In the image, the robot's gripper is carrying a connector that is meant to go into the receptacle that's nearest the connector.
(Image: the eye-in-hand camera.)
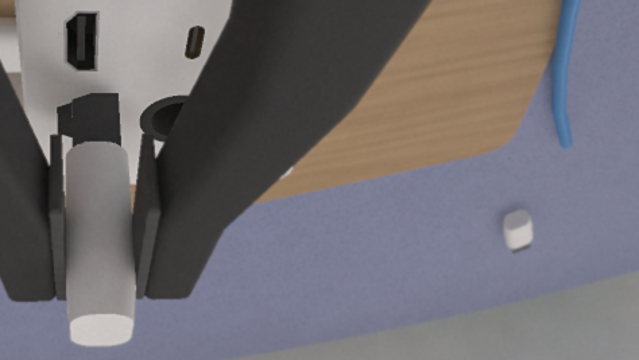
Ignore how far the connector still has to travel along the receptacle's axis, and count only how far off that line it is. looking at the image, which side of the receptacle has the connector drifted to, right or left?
right
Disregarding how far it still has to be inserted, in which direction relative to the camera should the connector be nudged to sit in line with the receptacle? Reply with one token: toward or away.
away
